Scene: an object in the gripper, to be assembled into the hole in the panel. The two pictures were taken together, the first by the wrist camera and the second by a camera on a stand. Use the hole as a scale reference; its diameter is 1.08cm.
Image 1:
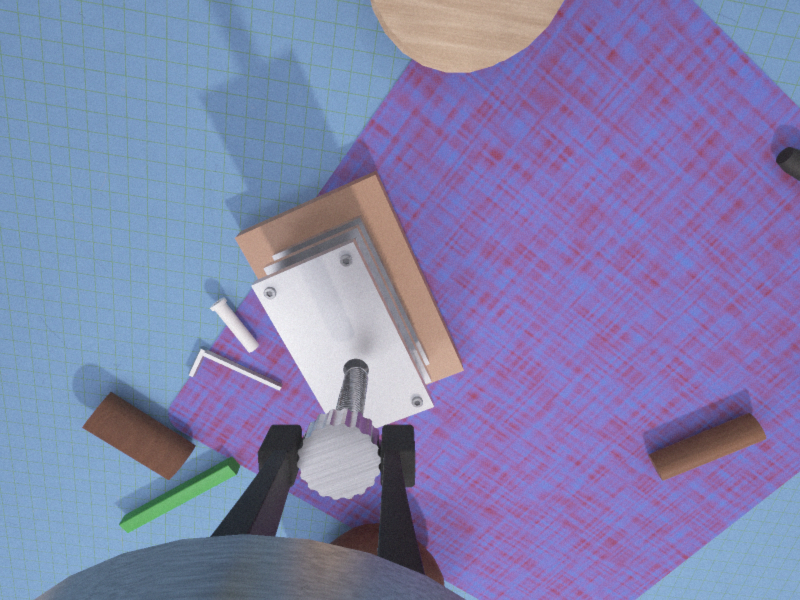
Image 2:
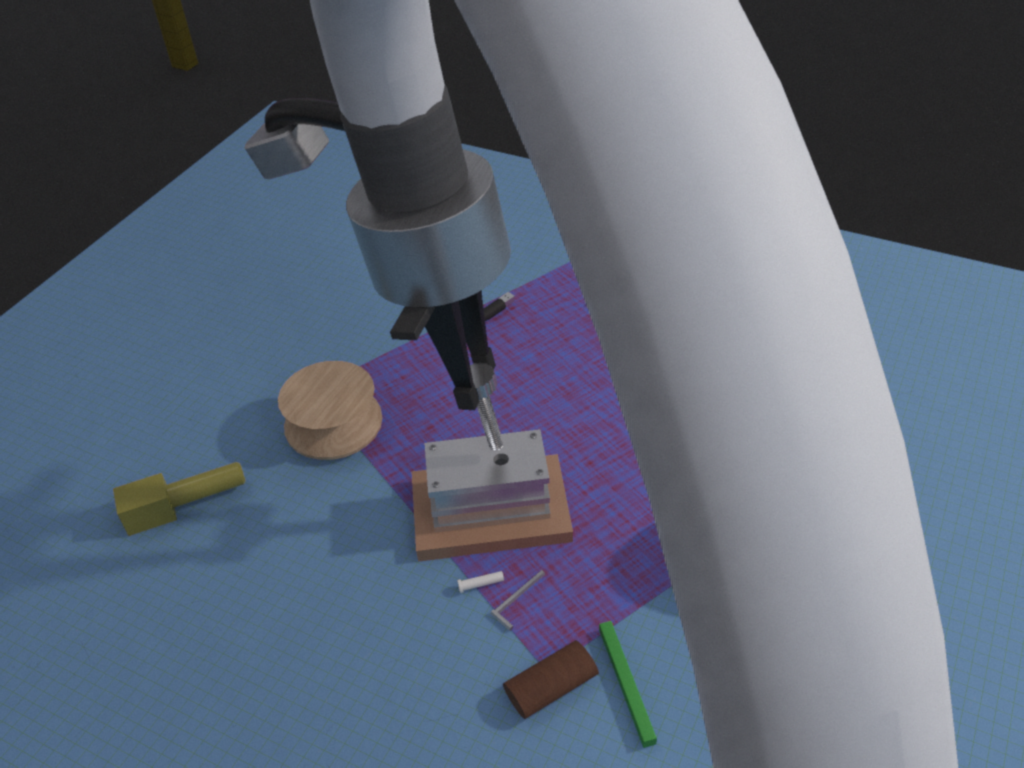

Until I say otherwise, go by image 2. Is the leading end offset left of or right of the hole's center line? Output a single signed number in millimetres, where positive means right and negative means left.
-2.4

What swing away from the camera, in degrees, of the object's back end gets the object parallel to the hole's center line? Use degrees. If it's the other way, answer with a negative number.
-3

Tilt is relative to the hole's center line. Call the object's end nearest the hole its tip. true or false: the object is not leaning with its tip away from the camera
true

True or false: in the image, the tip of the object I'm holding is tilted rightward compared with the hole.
True

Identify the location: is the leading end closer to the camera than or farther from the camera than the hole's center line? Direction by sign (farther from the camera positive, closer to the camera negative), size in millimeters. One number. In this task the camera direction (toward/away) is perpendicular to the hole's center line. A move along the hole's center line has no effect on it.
2.1

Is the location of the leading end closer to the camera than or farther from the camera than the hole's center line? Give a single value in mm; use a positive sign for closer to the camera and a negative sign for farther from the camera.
-2.1
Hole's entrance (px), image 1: (356, 370)
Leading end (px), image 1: (356, 378)
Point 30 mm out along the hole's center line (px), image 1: (349, 410)
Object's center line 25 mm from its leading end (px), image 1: (350, 404)
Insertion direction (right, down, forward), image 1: [0.00, -0.38, 0.92]
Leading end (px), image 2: (496, 445)
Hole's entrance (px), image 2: (501, 459)
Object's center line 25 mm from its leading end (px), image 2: (488, 419)
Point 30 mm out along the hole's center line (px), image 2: (498, 428)
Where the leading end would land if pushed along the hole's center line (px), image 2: (497, 457)
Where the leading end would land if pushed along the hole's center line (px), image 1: (358, 363)
